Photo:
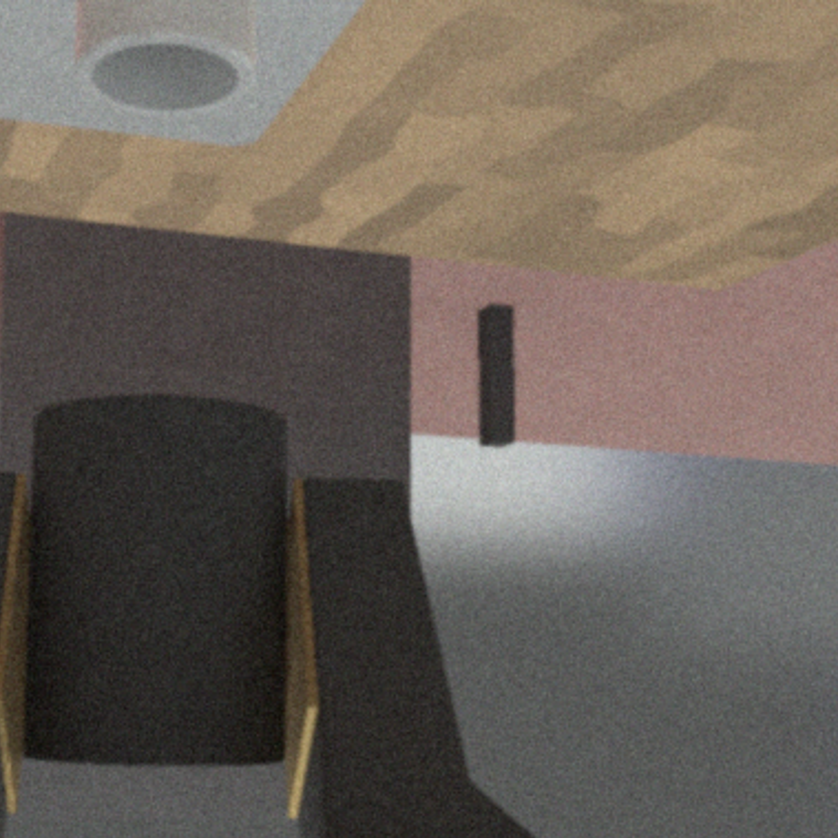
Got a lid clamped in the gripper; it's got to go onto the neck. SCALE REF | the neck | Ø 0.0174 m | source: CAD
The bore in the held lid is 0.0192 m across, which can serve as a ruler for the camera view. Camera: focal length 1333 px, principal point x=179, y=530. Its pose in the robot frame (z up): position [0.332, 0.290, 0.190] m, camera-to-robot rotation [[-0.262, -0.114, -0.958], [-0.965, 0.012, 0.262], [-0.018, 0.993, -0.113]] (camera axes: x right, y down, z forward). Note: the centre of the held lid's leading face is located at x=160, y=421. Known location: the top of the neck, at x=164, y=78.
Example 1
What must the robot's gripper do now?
It's lined up and straight, so push it straight on.
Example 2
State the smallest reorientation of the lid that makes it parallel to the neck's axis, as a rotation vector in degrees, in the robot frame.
[0, 0, 0]
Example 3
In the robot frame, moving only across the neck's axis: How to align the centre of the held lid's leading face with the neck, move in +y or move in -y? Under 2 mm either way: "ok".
ok
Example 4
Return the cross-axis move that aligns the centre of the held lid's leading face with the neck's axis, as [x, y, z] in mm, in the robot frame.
[0.2, 0.2, 0.0]
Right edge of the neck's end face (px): x=254, y=81
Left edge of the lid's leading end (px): x=34, y=418
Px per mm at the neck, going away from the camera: 4.6
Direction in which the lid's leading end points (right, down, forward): [0.02, -0.99, 0.11]
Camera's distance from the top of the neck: 13.6 cm
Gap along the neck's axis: 34 mm
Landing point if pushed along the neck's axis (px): x=167, y=79
